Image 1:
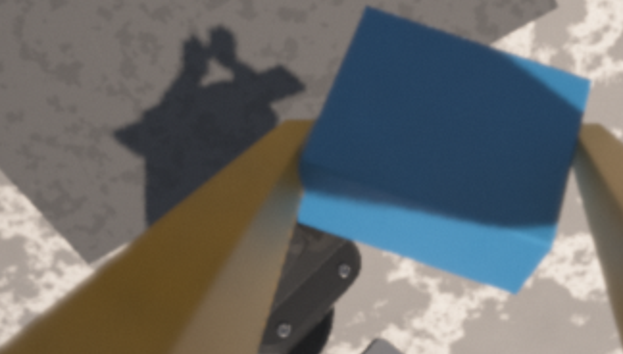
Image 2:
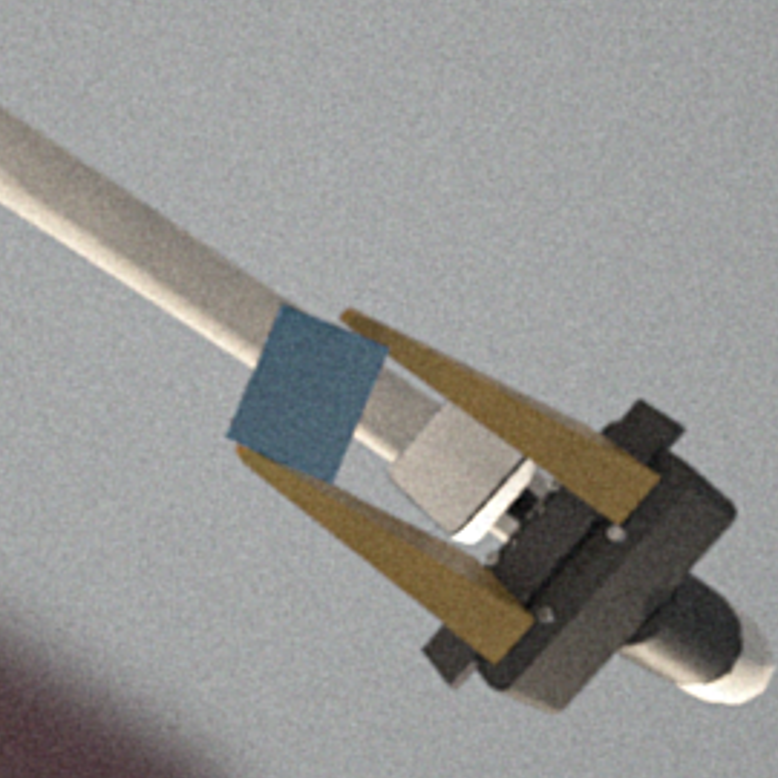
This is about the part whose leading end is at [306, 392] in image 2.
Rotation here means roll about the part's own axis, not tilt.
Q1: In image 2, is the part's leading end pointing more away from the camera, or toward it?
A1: toward

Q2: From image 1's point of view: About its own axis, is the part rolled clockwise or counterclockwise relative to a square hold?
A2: clockwise

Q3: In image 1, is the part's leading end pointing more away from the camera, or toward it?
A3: away

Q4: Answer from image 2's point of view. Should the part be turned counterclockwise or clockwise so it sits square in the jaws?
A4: clockwise
